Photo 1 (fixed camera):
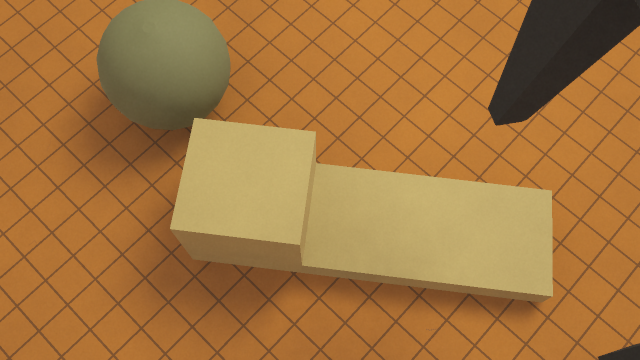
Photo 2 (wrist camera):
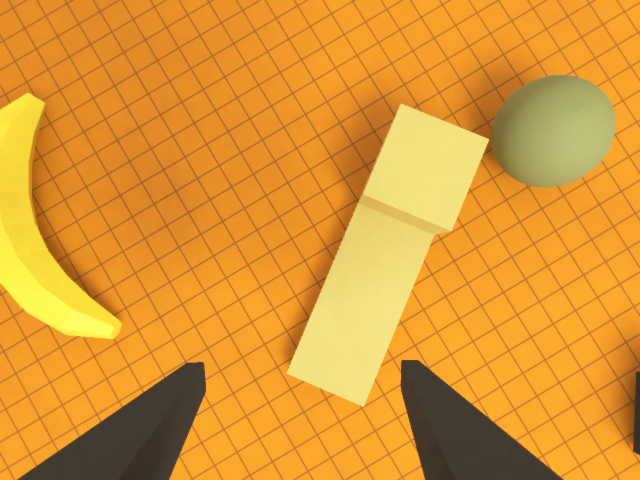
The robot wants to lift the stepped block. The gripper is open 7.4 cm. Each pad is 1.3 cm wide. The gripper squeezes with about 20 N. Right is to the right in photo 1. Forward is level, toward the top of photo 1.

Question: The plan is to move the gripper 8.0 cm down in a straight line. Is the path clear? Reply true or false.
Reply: false
